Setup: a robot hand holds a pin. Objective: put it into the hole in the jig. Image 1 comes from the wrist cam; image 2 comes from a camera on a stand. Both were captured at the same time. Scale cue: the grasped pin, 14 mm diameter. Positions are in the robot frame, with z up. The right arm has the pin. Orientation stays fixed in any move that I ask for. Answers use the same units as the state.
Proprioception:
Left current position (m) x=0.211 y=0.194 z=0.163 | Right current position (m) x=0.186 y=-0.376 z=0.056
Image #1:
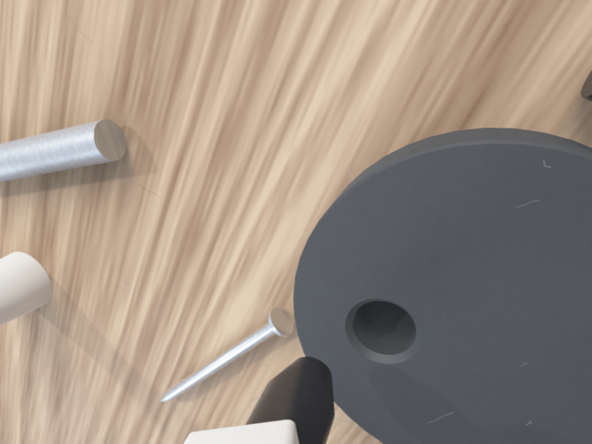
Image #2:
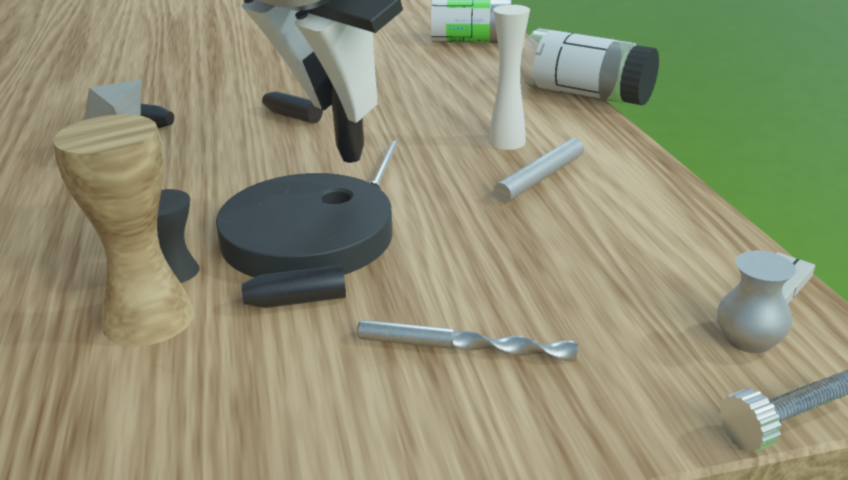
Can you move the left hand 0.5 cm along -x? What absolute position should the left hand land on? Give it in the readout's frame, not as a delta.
x=0.206 y=0.194 z=0.163
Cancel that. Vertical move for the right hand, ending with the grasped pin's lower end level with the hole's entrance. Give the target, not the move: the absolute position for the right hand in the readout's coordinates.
x=0.186 y=-0.376 z=0.041
